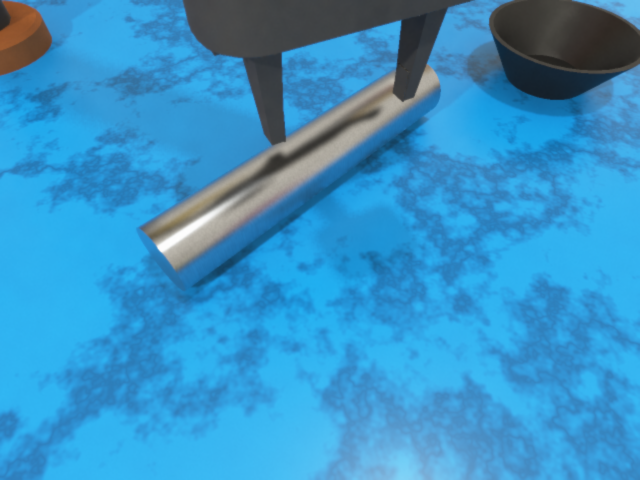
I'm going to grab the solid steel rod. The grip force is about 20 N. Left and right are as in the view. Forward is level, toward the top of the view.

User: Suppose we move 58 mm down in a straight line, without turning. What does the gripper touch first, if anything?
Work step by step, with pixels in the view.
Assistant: Path of the gripper's tip: (342, 116) to (337, 190)
Height above the table: 43 mm to -15 mm
After 6 mm, a finger hits the solid steel rod at (285, 149).
Answer: The solid steel rod
